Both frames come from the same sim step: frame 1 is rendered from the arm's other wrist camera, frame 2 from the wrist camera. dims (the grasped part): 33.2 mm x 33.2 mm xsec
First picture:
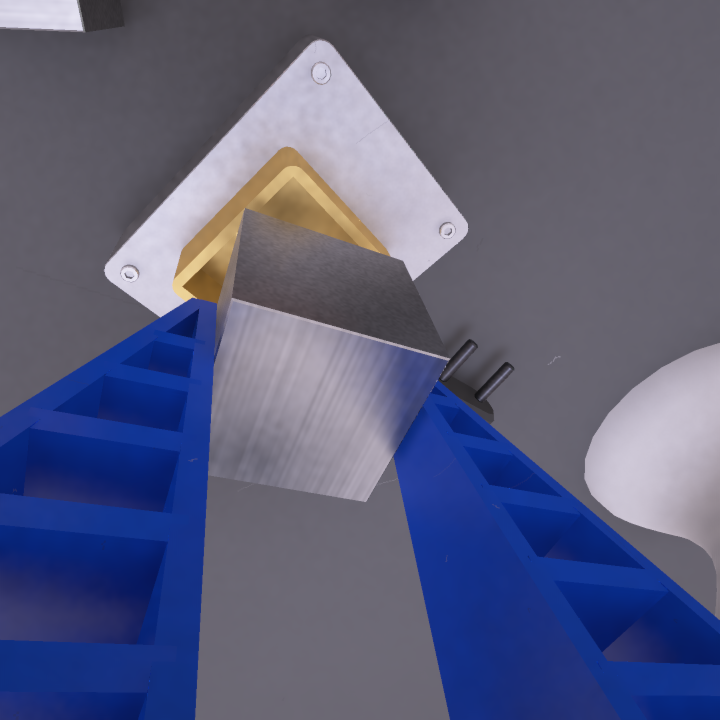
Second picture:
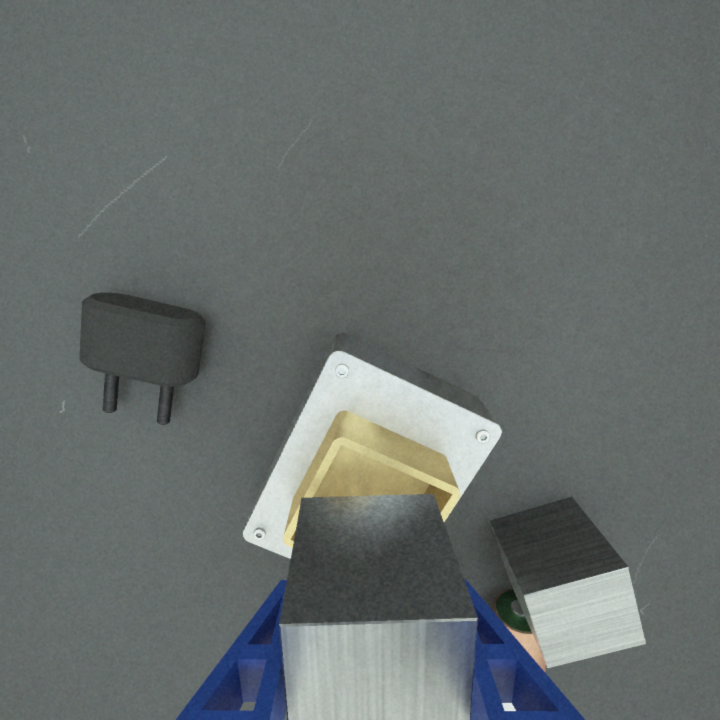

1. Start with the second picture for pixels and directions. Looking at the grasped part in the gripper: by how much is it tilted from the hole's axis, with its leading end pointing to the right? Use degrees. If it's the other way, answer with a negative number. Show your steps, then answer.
Leading end at (368, 550)
30 mm back along its center line: (376, 662)
If it were straight, that would be at (371, 665)
The difference has a component of 5.2 px to the right
At about 5.21 px/mm, that's 5.2 / 5.21 = 1.0 mm
Its tail end leans asin(1.0 / 30) = 2° that way, so its leading end points to the left
Final answer: -2
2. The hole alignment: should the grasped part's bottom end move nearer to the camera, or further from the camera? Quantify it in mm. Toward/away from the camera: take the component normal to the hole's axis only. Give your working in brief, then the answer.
The second picture: leading end at (368, 550), hole at (369, 517)
The first picture: leading end at (301, 305), hole at (292, 285)
Let g be the gap along the axis, d the offset away from the second picture's camera, and s the offset to the right in the second picture
s ≈ -0.6 mm
In the second picture it looks 8.1 mm out along the axis: 0.62 g + 0.79 d = 8.1
In the first picture it looks 4.4 mm out along the axis: 0.43 g - 0.82 d - 0.38 s = 4.4
Solving: g = 11.7 mm, d = 1.1 mm
Final answer: Nearer, 1.1 mm
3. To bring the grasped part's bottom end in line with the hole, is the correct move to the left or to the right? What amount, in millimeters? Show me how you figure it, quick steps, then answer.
Leading end at (368, 550), hole at (369, 517)
Gap along the axis ≈ 11.7 mm
Pushed straight in, it lands at (367, 520)
Its miss has a component of 2.2 px to the left
Scale that way ≈ 3.47 px/mm
Offset = 2.2 / 3.47 = 0.6 mm
Final answer: Right, 0.6 mm
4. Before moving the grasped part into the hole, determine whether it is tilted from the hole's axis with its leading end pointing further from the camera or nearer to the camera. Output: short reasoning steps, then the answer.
If it were straight, the grasped part would be seen about 42° from end-on
It's seen about 40° from end-on
Its tail end leans 42 - 40 = 2° nearer to the camera, so its leading end points further from the camera
Final answer: Further
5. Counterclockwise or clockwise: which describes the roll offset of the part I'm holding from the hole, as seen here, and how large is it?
Counterclockwise, 27°.
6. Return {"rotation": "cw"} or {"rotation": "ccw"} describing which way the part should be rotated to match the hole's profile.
{"rotation": "cw"}
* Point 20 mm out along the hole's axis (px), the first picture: (299, 329)
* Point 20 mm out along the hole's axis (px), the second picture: (371, 572)
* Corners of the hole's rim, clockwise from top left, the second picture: (341, 444), (452, 494), (395, 582), (290, 539)
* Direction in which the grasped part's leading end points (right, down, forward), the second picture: [-0.02, -0.26, 0.97]
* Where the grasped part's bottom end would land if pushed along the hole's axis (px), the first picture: (296, 282)
